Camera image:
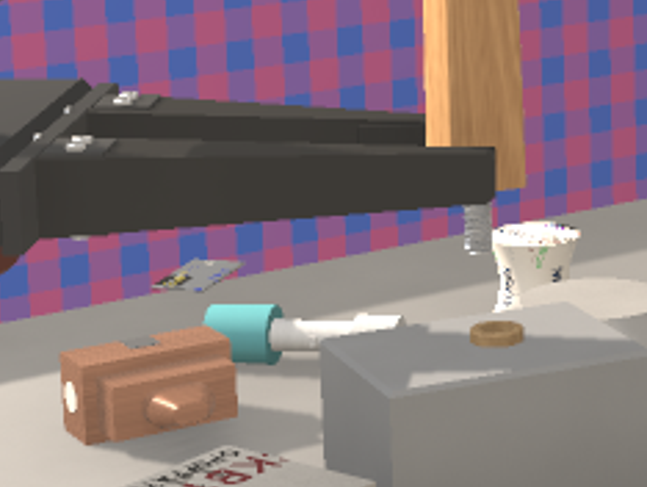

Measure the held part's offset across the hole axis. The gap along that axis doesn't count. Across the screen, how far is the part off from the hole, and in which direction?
4 mm to the left

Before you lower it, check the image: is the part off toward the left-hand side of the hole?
Yes
